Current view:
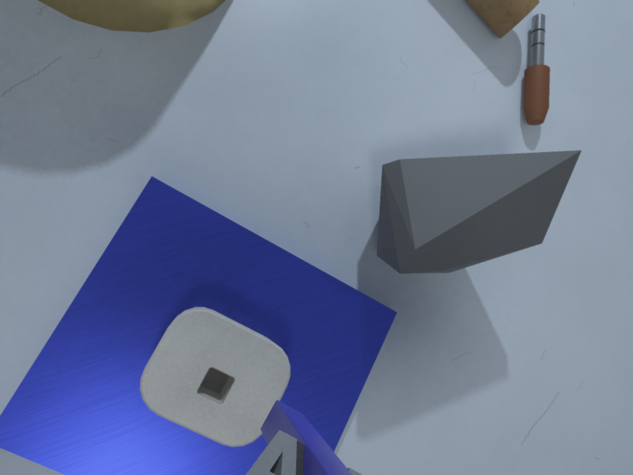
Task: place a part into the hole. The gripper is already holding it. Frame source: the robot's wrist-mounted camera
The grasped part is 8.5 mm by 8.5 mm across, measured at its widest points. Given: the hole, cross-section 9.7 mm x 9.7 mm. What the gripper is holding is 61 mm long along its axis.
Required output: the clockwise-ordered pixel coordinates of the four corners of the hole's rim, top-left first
(210,366), (235,378), (221,405), (195,393)

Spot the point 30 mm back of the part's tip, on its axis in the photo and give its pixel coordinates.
(309,465)

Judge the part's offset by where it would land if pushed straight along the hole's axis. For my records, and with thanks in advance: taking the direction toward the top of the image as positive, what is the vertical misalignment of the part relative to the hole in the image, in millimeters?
-2.0 mm

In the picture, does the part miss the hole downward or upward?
It misses downward in the picture.

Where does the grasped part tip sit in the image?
(282,421)

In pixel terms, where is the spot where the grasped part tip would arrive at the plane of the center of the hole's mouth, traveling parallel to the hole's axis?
(262,389)

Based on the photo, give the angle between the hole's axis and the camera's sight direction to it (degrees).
12°

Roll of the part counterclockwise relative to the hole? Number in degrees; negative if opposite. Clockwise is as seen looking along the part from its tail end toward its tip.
-3

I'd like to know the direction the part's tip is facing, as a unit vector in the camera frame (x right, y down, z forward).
[-0.25, 0.11, 0.96]

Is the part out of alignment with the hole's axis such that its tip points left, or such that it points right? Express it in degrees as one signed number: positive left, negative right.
0

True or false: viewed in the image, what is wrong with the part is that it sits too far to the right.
True

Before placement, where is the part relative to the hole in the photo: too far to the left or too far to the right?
It's too far to the right.

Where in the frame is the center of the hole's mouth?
(216,386)
